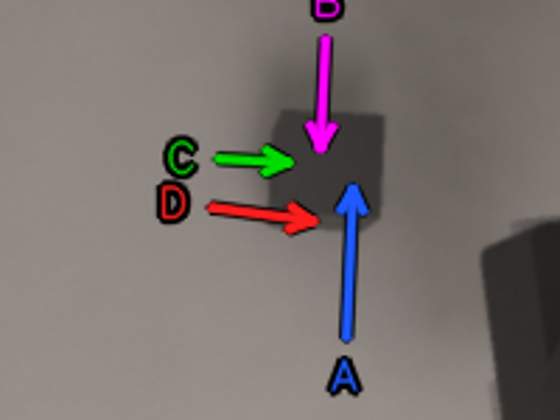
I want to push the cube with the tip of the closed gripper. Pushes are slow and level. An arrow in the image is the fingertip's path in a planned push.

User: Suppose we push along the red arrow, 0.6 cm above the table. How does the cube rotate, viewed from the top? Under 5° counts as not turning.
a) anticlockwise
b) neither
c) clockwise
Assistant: a
